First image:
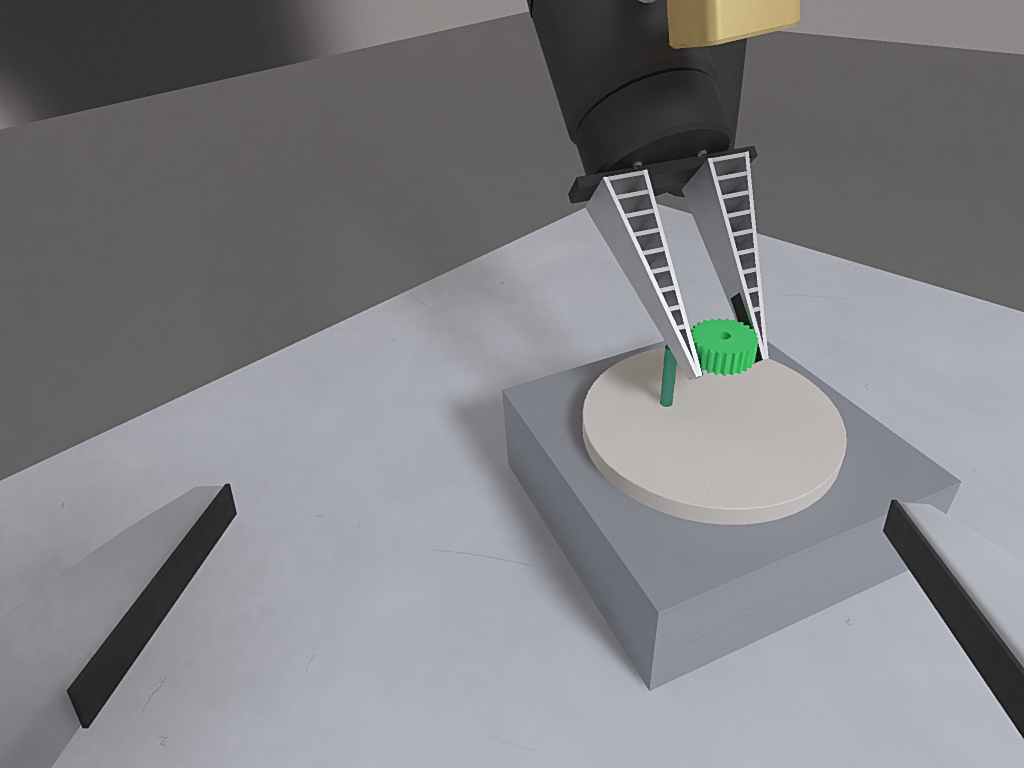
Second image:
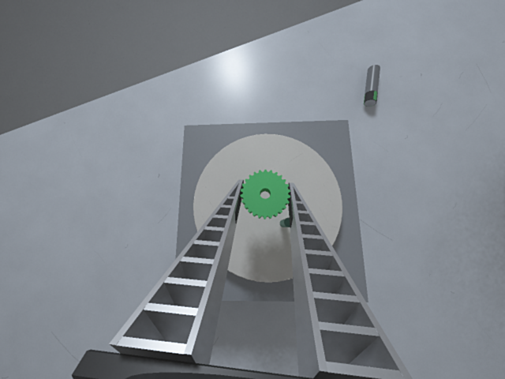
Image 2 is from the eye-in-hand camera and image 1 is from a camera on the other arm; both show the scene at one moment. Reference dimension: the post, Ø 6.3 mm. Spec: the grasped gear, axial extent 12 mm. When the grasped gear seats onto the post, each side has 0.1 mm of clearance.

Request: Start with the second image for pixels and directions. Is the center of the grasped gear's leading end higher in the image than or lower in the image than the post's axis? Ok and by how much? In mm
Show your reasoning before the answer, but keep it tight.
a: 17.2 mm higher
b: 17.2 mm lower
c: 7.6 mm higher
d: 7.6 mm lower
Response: Leading end at [265, 196], post at [288, 222]
Gap along the axis ≈ 0.1 mm
Pushed straight on, it lands at [265, 196]
Its miss has a component of 26.1 px up in the image
Scale that way ≈ 1.52 px/mm
Offset = 26.1 / 1.52 = 17.2 mm
Answer: a
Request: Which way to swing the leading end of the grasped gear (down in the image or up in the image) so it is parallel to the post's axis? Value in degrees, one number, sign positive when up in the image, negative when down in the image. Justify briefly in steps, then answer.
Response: Leading end at [265, 196]
10 mm back along its center line: [265, 193]
If it were straight, that would be at [265, 193]
The difference has a component of 0.0 px down in the image
At about 1.59 px/mm, that's 0.0 / 1.59 = 0.0 mm
Its tail end leans asin(0.0 / 10) = 0° that way
Answer: 0
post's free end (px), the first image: [671, 347]
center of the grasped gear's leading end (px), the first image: [720, 356]
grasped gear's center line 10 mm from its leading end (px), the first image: [723, 338]
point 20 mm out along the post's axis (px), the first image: [675, 311]
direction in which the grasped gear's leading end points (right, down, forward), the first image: [0.06, 0.80, 0.60]
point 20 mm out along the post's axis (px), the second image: [293, 221]
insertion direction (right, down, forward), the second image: [0.05, 0.19, 0.98]
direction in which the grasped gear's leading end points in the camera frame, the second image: [0.05, 0.19, 0.98]
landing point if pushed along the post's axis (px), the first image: [720, 356]
